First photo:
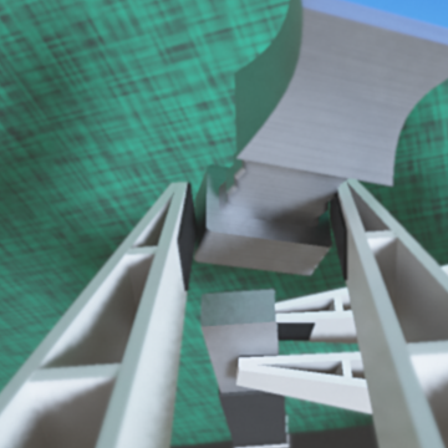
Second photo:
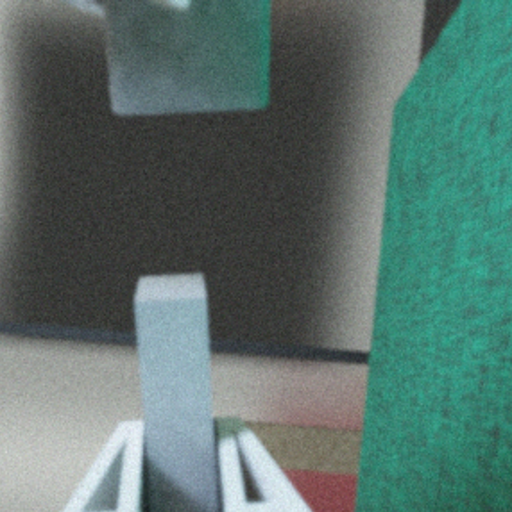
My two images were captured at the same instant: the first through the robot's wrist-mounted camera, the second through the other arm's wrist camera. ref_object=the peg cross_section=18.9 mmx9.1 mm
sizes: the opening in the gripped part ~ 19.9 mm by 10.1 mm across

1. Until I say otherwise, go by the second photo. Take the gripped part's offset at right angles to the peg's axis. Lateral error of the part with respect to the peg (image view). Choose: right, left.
Right

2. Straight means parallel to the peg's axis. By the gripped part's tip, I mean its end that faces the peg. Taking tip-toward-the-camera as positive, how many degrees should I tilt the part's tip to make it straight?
21 degrees

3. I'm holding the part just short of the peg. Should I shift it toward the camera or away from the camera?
I should shift it away from the camera.

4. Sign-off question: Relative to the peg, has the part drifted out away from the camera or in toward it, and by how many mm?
In toward the camera, 5.6 mm
